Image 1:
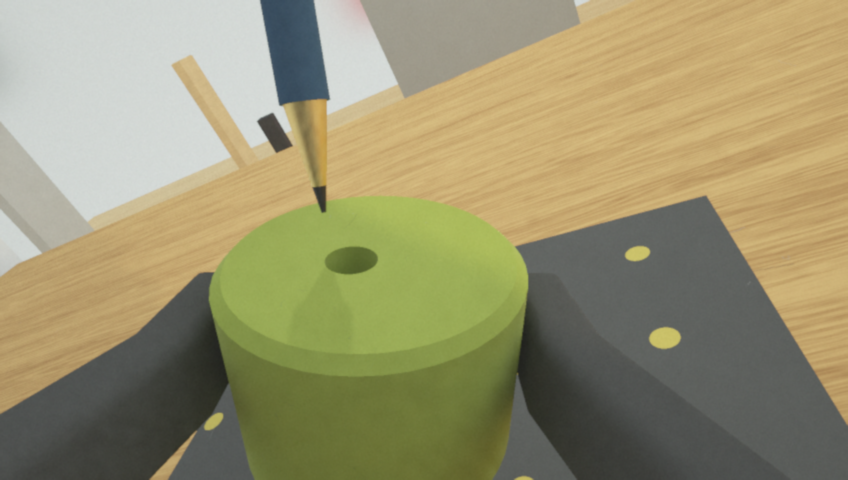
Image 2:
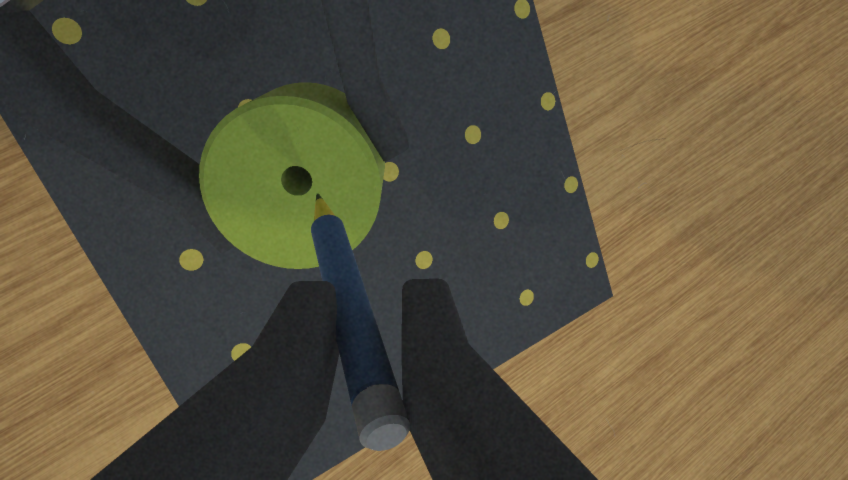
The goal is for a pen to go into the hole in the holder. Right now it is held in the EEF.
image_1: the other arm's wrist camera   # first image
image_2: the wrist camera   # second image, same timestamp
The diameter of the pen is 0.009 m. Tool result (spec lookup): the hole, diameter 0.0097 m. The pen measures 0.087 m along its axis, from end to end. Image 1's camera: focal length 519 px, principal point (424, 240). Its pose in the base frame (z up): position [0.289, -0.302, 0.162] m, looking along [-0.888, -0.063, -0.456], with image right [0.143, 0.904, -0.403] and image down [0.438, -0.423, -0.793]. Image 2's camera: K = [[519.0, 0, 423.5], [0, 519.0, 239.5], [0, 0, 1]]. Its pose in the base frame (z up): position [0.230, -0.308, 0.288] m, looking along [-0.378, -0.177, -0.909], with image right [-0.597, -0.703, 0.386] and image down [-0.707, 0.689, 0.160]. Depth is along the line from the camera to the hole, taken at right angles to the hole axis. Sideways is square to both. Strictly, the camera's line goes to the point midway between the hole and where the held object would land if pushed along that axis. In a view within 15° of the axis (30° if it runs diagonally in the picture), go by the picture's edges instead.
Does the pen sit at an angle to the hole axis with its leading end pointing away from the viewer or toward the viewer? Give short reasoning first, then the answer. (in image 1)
If it were straight, the pen would be seen about 64° from end-on
It's seen about 83° from end-on
Its rear end leans 83 - 64 = 19° away from the viewer, so its leading end points toward the viewer
=> Toward
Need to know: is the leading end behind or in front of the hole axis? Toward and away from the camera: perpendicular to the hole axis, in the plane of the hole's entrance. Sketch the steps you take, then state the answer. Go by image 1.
Image 1: leading end at (323, 212), hole at (351, 259)
Image 2: leading end at (317, 194), hole at (296, 180)
Let g be the gap along the axis, d the offset away from image 1's camera, and s the offset to the right in image 1
s ≈ -4.2 mm
In image 1 it looks 9.1 mm out along the axis: 0.85 g + 0.52 d + 0.01 s = 9.1
In image 2 it looks 7.3 mm across the axis (right is positive): 0.97 d - 0.23 s = 7.3
Solving: g = 6.8 mm, d = 6.5 mm
=> Behind
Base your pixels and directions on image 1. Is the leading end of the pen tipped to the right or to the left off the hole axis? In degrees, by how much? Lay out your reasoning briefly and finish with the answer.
Leading end at (323, 212)
30 mm back along its center line: (294, 41)
If it were straight, that would be at (306, 39)
The difference has a component of 14.8 px to the left
At about 6.23 px/mm, that's 14.8 / 6.23 = 2.4 mm
Its rear end leans asin(2.4 / 30) = 5° that way, so its leading end points to the right
=> Right, 5°
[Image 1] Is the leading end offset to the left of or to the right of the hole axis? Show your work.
Leading end at (323, 212), hole at (351, 259)
Gap along the axis ≈ 6.7 mm
Pushed straight in, it lands at (326, 244)
Its miss has a component of 23.0 px to the left
Scale that way ≈ 5.45 px/mm
Offset = 23.0 / 5.45 = 4.2 mm
=> Left
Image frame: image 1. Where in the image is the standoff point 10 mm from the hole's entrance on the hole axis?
(347, 210)
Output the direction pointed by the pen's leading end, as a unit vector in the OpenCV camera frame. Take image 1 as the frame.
[0.13, 0.97, 0.20]
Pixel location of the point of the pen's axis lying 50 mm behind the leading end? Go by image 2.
(347, 299)
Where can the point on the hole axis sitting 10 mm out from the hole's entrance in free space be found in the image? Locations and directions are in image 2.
(290, 190)
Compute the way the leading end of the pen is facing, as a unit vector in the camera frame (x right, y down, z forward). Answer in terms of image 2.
[-0.30, -0.54, 0.79]
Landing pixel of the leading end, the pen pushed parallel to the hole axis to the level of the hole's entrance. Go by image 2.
(321, 188)
